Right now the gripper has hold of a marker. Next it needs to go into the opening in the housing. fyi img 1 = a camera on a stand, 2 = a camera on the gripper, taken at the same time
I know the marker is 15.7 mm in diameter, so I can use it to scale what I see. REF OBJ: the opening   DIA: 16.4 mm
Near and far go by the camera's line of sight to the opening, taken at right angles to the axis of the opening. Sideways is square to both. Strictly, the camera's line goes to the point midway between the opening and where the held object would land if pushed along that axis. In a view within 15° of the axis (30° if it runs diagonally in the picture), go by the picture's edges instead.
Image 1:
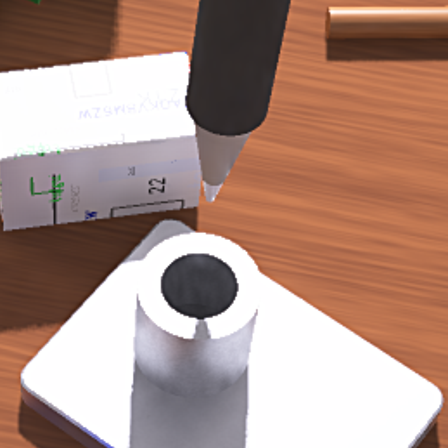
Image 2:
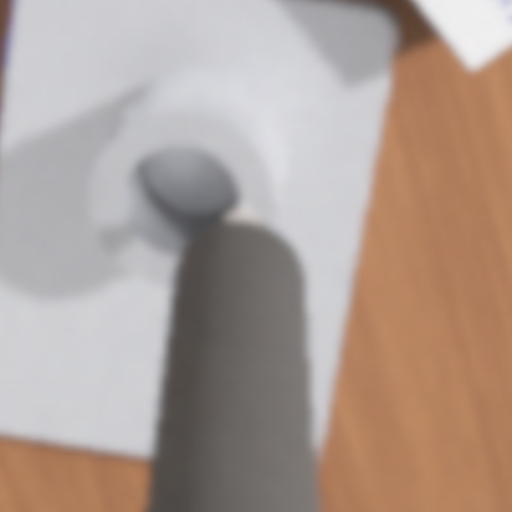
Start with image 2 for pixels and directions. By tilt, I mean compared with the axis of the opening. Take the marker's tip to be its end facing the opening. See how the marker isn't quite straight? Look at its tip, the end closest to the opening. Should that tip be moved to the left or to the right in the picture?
Right
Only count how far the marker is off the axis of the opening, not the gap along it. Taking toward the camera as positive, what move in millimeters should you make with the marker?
-6.9 mm
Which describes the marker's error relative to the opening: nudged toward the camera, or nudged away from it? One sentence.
It's nudged toward the camera.
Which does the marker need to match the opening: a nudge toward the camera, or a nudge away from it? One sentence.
It needs a nudge away from the camera.
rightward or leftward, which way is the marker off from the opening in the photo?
rightward
